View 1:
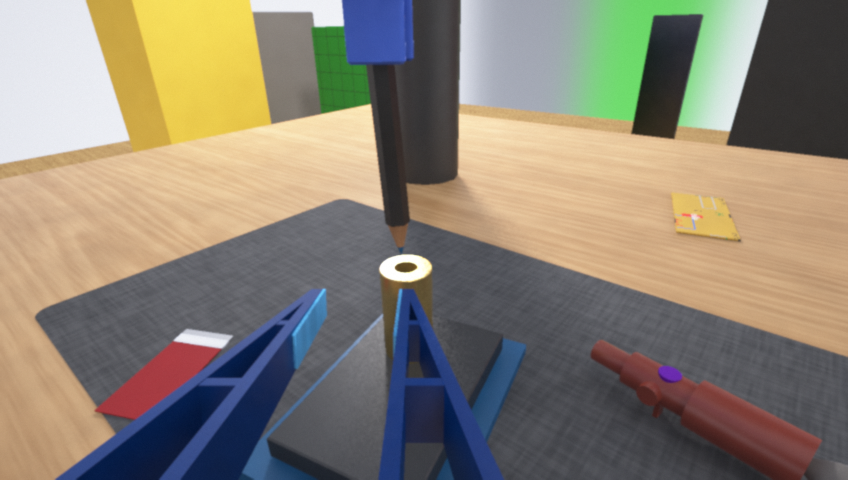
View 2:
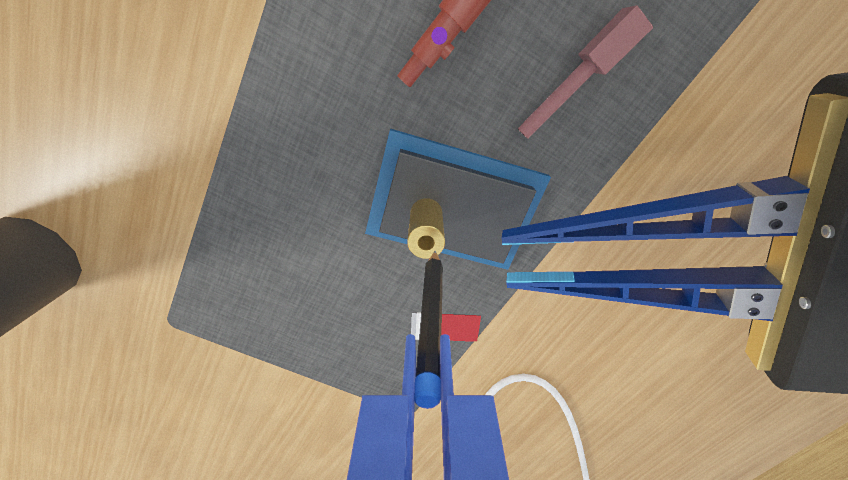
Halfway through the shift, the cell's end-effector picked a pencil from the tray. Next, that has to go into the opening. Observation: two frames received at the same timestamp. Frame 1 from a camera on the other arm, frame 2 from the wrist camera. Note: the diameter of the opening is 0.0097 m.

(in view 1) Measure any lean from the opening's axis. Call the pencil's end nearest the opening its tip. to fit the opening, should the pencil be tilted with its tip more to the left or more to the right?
left
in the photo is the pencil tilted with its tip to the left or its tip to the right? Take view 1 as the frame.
right
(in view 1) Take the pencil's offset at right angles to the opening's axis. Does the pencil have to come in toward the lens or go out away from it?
out
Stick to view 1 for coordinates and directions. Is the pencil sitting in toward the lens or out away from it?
in
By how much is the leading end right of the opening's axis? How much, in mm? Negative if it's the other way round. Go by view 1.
-1.5
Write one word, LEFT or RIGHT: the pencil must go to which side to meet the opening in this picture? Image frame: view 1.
RIGHT
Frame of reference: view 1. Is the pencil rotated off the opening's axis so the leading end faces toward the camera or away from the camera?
toward
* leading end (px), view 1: (401, 253)
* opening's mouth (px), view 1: (405, 267)
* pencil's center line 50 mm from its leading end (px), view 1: (386, 118)
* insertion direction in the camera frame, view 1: [0.02, 0.89, 0.45]
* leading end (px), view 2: (434, 251)
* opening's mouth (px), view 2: (426, 242)
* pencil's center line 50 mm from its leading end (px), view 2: (431, 318)
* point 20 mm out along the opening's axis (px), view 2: (426, 261)
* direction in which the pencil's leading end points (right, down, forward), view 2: [0.05, -0.51, 0.86]
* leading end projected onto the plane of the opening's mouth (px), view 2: (434, 243)
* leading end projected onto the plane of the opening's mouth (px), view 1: (402, 273)
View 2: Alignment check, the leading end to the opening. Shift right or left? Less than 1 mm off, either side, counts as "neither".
left
